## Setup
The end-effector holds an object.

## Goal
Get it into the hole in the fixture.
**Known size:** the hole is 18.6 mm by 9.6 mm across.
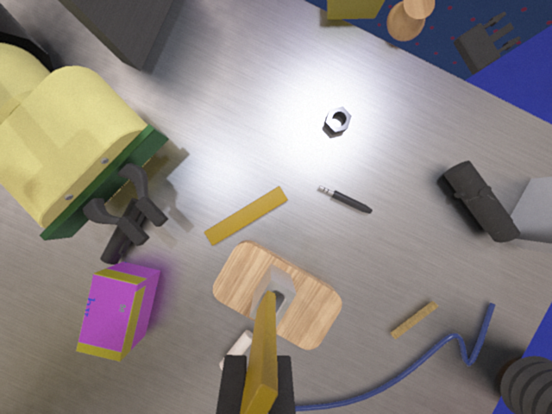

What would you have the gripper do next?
Turn the object 2.4° clockwise, as seen from its back end. Move the object 4.3 mm to the right and 5.3 mm away from the viewer. Then push it straight in.
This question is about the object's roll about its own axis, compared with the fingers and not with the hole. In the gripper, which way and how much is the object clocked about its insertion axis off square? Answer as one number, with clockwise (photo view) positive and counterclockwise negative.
25.9°
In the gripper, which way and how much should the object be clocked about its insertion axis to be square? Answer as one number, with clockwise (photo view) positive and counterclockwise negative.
-25.9°
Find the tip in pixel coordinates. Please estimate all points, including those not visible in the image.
[266, 302]
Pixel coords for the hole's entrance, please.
[272, 305]
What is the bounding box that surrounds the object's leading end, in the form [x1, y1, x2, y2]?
[257, 290, 275, 314]
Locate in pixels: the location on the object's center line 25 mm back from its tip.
[264, 321]
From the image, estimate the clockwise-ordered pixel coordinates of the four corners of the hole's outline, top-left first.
[273, 289], [286, 296], [272, 321], [259, 313]
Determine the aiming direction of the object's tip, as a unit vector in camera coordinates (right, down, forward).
[0.01, -0.02, 1.00]
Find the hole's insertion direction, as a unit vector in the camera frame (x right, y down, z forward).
[0.00, -0.04, 1.00]
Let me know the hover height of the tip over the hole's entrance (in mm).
7.7
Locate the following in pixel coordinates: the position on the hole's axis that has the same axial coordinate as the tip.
[273, 310]
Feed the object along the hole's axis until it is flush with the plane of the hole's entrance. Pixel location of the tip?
[266, 297]
